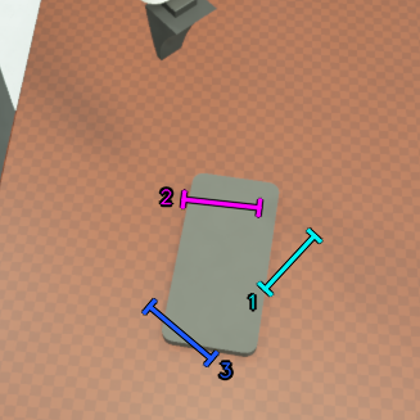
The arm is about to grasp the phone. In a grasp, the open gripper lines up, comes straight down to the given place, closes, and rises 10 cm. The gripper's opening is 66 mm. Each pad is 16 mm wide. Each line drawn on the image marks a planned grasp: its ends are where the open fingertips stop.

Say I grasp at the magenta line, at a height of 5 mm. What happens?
A finger hits the phone on the way in.
